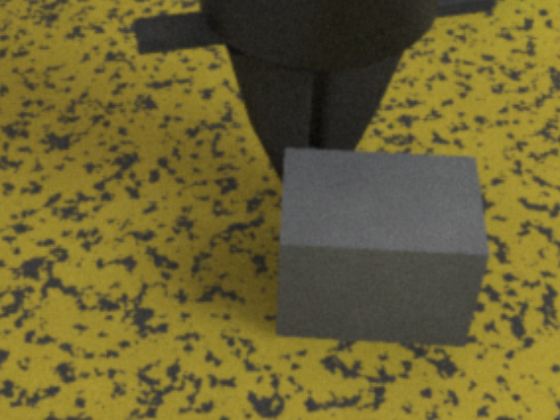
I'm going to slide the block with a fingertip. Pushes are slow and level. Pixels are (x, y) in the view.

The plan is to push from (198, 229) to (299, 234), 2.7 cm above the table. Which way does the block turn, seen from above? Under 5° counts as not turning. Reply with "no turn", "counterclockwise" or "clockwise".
no turn
